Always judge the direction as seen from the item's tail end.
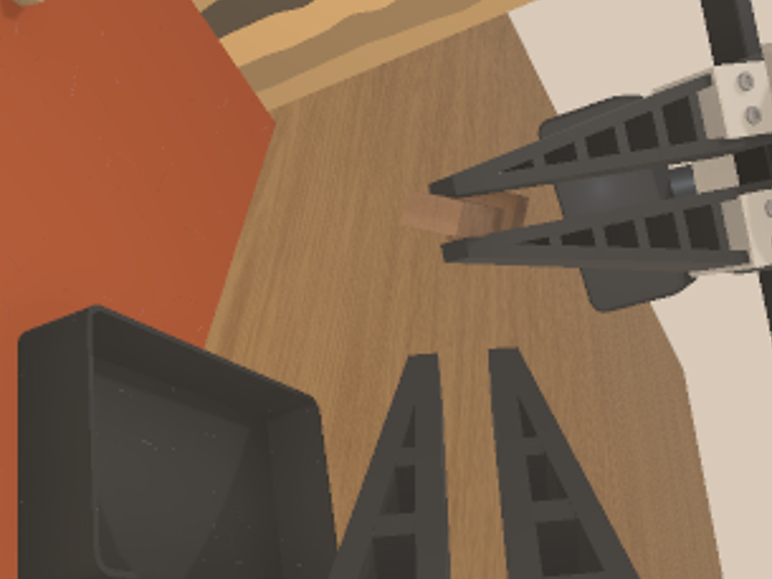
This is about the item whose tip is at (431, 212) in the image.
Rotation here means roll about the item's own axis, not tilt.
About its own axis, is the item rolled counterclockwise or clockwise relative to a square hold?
Counterclockwise
